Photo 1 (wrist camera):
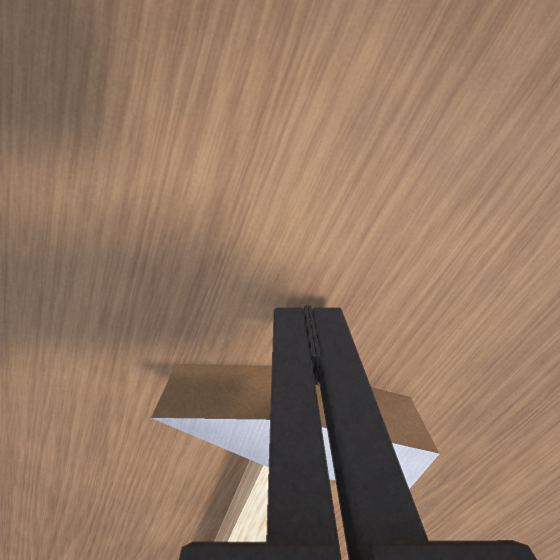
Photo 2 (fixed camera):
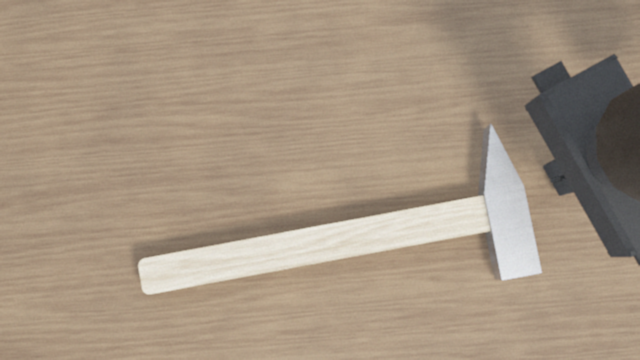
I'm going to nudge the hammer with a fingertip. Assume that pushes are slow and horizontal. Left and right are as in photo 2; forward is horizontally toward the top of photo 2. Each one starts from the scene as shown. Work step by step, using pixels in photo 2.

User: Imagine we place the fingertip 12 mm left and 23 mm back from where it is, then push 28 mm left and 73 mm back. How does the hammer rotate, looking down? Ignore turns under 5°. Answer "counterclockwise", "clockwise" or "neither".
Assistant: Center of mass: (480, 219)
Path: (540, 211) to (501, 318)
Looking along the push, its line passes 37 mm left of the center of mass.
Pushing on the left turns it clockwise.
Answer: clockwise

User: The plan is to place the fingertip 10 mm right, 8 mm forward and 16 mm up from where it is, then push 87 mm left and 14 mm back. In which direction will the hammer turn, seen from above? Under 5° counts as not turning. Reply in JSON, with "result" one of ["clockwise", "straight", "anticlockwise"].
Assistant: Center of mass: (480, 219)
Path: (577, 163) to (448, 184)
Looking along the push, its line passes 26 mm right of the center of mass.
Pushing on the right turns it counterclockwise.
Answer: {"result": "anticlockwise"}

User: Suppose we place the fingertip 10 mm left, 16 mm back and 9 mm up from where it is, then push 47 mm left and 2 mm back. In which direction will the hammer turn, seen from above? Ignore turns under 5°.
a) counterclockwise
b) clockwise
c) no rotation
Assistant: Center of mass: (480, 219)
Path: (547, 200) to (477, 203)
Looking along the push, its line passes 11 mm right of the center of mass.
Pushing on the right turns it counterclockwise.
Answer: a
